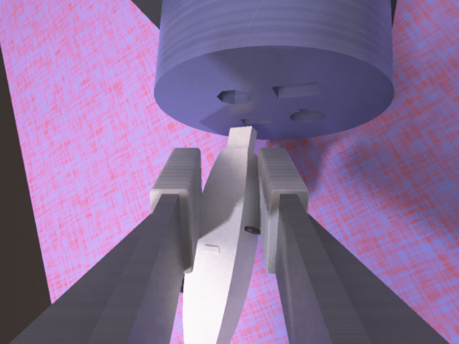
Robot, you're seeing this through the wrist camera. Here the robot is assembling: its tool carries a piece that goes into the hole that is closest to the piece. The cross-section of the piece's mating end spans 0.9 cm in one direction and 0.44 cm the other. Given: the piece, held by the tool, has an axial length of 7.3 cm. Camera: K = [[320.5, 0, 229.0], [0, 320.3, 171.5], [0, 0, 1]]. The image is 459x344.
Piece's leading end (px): (243, 129)
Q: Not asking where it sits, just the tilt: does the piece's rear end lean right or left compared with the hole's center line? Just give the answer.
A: Left
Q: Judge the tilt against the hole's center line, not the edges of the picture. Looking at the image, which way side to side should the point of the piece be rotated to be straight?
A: Left
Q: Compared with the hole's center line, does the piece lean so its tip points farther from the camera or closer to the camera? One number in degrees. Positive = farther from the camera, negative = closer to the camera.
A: 7
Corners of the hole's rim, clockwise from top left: (240, 119), (267, 117), (271, 122), (245, 124)
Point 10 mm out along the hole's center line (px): (254, 147)
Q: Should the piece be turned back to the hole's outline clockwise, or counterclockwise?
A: clockwise
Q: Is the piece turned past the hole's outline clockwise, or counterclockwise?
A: counterclockwise
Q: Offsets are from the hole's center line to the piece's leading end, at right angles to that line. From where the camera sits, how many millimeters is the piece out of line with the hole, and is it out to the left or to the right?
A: 4 mm, to the left
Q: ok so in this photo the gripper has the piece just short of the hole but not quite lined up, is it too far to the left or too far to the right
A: too far to the left
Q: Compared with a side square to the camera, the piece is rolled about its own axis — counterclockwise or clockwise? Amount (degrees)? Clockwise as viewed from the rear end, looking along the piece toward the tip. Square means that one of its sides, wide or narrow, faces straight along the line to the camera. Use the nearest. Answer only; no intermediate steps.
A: Counterclockwise, 32 deg
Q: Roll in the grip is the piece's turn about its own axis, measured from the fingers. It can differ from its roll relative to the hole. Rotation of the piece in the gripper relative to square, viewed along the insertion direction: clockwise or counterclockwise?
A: Counterclockwise
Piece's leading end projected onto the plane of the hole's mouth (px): (244, 121)
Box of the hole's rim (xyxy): [240, 117, 271, 124]
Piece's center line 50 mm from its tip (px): (219, 269)
